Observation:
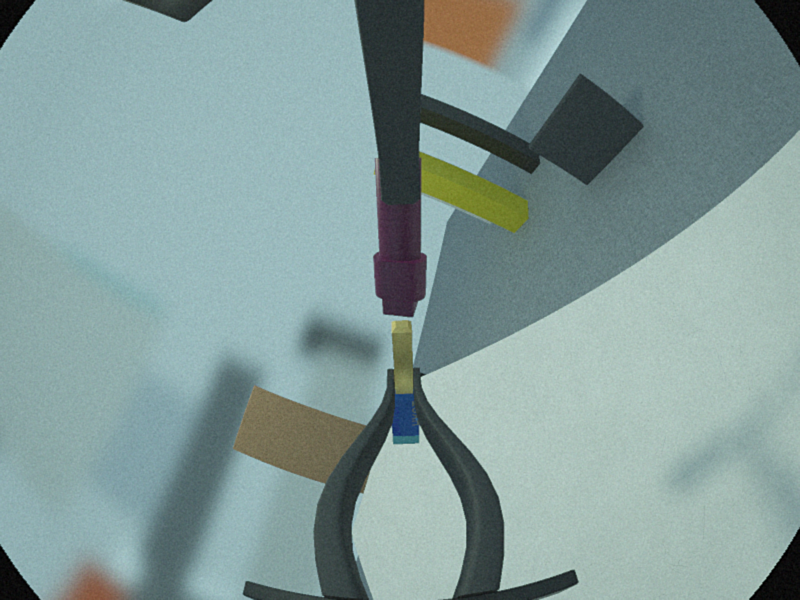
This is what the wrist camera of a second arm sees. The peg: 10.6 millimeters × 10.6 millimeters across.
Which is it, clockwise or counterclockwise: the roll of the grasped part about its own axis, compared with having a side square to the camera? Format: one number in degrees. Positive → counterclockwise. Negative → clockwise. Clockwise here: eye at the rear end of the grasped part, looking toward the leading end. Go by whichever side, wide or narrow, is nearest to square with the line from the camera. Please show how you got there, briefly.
Across its leading end, its midline runs from [386, 306] to [416, 309]
Square to the camera, that would run from [385, 308] to [416, 307]
So it's rolled about 13° clockwise
Answer: -13

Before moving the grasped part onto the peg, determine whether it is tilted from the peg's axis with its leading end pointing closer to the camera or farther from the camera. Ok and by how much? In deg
farther, 2°

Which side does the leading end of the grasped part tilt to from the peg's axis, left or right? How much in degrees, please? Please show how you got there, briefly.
Leading end at [400, 308]
50 mm back along its center line: [398, 206]
If it were straight, that would be at [396, 206]
The difference has a component of 2.4 px right
At about 2.38 px/mm, that's 2.4 / 2.38 = 1.0 mm
Its rear end leans asin(1.0 / 50) = 1° that way, so its leading end points left
Answer: left, 1°

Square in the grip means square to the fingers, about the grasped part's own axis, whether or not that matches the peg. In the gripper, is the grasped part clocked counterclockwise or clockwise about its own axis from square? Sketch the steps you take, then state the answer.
Across its leading end, its midline runs from [386, 306] to [416, 309]
Square in the fingers, that would run from [385, 308] to [416, 307]
So it's rolled about 13° clockwise
Answer: clockwise

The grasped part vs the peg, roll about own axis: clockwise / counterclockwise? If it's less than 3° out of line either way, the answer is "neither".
clockwise

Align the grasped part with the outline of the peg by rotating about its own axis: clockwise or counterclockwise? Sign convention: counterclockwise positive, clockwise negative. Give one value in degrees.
+13
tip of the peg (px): [401, 323]
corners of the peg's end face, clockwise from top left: [395, 320], [407, 320], [408, 327], [395, 327]
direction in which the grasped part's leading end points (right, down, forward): [0.03, 0.86, 0.50]
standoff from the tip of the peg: 10.5 mm
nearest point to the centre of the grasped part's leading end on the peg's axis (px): [400, 306]
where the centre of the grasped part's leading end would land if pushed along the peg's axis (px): [401, 325]
